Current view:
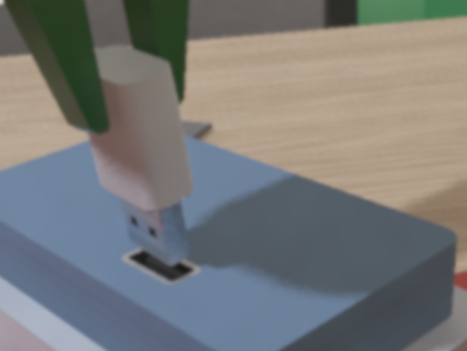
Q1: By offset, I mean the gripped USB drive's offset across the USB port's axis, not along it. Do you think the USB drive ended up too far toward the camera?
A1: No
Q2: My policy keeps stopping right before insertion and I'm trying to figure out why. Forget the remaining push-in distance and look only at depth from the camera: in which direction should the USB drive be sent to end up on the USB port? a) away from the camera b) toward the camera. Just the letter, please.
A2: b
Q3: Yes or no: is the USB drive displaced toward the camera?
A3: No
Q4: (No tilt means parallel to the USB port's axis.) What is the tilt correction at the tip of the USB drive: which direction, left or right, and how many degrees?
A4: Left, 3.6°
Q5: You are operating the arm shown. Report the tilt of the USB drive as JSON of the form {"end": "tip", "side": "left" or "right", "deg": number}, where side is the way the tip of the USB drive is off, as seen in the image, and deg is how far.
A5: {"end": "tip", "side": "right", "deg": 3.6}
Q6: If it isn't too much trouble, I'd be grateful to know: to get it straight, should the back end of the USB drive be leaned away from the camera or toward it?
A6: Away
